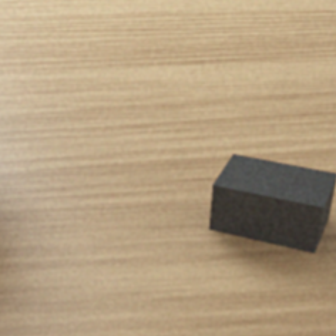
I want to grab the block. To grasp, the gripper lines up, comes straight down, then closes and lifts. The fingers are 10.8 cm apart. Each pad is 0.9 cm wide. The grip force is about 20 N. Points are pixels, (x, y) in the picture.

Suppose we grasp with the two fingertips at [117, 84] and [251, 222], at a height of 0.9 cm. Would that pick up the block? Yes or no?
No
